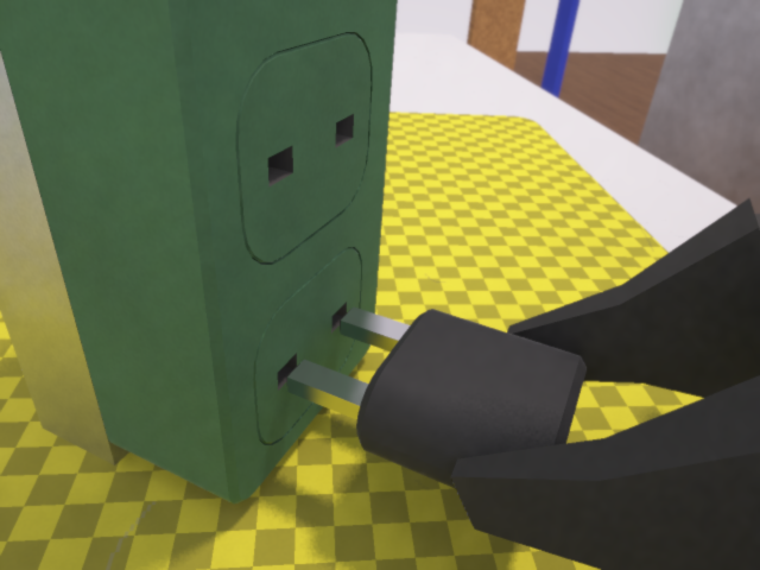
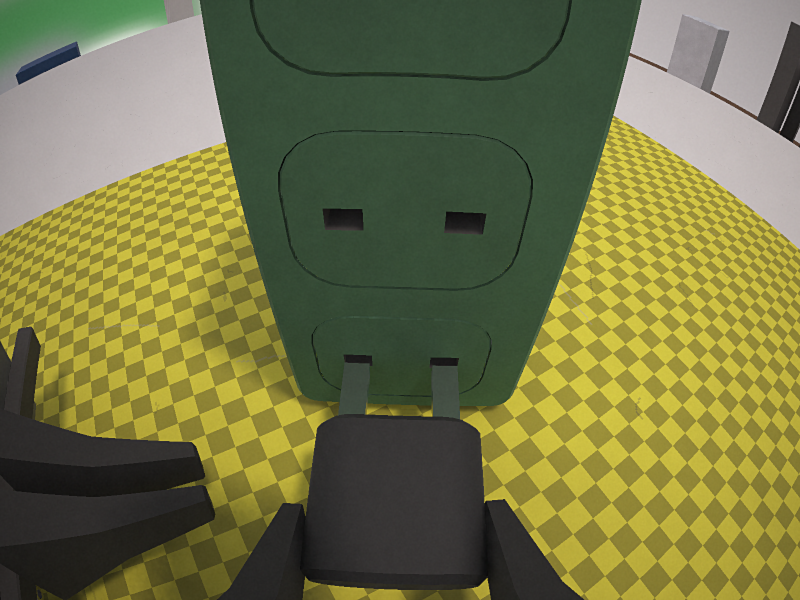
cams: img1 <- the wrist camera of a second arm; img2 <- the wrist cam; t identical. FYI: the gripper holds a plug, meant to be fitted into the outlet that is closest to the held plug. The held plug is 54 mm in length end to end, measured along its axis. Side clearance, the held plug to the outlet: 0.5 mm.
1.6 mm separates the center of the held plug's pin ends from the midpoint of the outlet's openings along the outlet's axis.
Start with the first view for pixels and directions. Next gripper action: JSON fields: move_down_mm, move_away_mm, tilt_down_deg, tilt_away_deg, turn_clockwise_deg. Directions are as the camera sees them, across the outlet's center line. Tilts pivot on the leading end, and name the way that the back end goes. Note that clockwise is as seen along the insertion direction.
{"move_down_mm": -0.1, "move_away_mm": -0.1, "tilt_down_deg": 0, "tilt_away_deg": 0, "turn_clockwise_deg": 0}
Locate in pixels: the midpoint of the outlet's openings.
(315, 342)
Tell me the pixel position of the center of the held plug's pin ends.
(321, 345)
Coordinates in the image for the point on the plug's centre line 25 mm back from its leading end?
(426, 383)
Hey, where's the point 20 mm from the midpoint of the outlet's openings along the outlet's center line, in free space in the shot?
(397, 372)
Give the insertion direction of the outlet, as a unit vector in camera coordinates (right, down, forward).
[-0.90, -0.28, 0.33]
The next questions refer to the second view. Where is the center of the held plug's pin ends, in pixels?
(400, 367)
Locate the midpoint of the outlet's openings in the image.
(401, 361)
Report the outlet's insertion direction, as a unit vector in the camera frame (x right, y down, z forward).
[0.02, -0.74, 0.67]
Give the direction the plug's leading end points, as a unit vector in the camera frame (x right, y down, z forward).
[0.02, -0.74, 0.67]
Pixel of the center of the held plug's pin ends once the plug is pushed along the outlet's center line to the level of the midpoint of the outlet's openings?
(401, 362)
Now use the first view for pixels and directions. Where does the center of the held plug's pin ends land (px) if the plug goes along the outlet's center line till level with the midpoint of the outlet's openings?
(315, 343)
